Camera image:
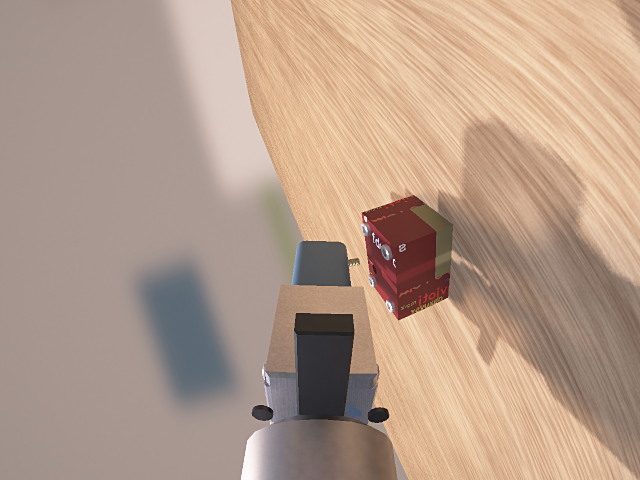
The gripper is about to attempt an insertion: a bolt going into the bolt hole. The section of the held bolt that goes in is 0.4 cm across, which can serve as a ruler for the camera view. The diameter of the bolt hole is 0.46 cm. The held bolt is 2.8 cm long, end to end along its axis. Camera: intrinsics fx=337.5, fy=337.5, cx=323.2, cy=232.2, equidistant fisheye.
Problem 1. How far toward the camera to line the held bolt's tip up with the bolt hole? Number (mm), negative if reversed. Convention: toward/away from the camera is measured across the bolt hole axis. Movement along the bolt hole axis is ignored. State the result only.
7.3
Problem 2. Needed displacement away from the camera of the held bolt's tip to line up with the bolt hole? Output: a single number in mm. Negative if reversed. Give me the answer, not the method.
-7.3
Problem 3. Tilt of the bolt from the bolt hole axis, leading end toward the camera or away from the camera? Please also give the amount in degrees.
Unclear from this view: probably between 10 degrees toward and 19 degrees away. A closer look or another angle would help.
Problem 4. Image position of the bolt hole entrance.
(374, 269)
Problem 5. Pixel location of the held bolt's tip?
(358, 261)
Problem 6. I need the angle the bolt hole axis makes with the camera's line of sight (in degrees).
74 degrees
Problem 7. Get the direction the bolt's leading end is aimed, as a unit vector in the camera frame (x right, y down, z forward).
[0.92, -0.14, 0.36]
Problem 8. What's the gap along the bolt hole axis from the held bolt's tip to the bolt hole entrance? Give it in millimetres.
4.3 mm
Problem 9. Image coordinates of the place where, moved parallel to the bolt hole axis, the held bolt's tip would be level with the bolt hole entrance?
(366, 258)
